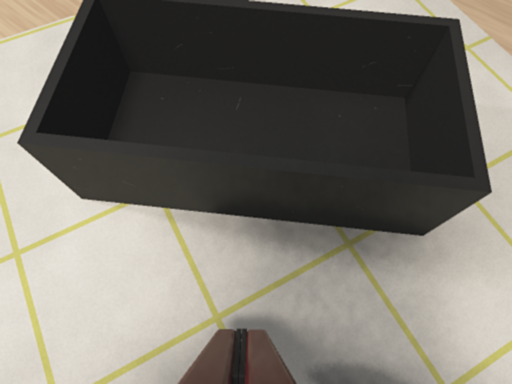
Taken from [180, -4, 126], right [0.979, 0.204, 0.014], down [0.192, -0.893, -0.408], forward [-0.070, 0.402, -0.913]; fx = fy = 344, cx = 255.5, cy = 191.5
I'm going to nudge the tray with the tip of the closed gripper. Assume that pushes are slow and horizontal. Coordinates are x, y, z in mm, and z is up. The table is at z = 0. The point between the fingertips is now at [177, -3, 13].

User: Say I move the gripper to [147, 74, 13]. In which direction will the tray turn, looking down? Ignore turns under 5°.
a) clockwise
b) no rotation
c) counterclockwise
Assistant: a
